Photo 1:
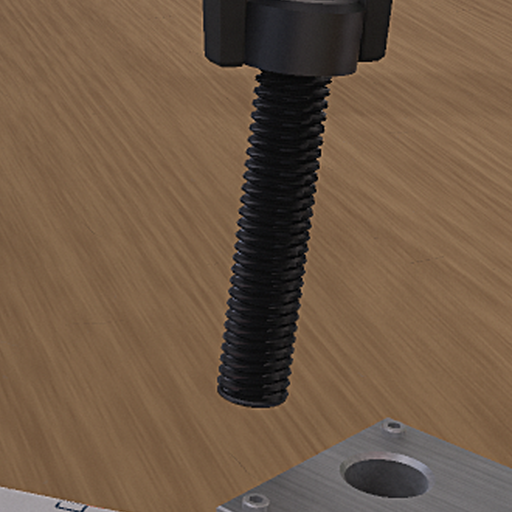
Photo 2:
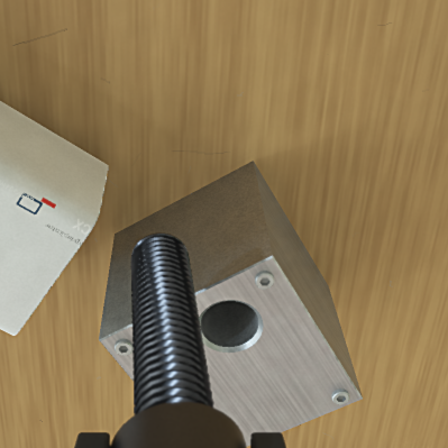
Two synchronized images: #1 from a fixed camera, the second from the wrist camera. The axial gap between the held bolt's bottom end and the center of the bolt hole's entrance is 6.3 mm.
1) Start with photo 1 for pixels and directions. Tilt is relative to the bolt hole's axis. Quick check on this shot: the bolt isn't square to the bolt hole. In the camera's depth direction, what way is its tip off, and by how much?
Toward the camera, 5°
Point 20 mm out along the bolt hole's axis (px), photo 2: [234, 372]
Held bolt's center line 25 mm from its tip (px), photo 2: [164, 308]
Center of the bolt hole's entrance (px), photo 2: [229, 326]
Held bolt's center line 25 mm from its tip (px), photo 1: [265, 287]
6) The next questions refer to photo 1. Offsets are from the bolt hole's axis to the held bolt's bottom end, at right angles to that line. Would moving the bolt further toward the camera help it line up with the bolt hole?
Yes
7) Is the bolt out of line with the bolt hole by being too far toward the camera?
No
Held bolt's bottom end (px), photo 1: [251, 395]
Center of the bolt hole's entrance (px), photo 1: [387, 474]
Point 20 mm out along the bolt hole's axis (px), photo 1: [398, 388]
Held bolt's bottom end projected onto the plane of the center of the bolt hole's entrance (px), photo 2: [160, 245]
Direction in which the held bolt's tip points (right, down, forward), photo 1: [-0.08, 0.93, 0.36]
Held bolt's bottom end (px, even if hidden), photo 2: [159, 257]
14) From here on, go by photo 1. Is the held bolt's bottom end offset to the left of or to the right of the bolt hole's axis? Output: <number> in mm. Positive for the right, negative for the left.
-30.2
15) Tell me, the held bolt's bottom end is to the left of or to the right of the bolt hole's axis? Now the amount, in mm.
30.2 mm left
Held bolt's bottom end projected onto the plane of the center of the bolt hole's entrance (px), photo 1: [249, 420]
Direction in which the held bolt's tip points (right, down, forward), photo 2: [-0.07, -0.46, 0.88]
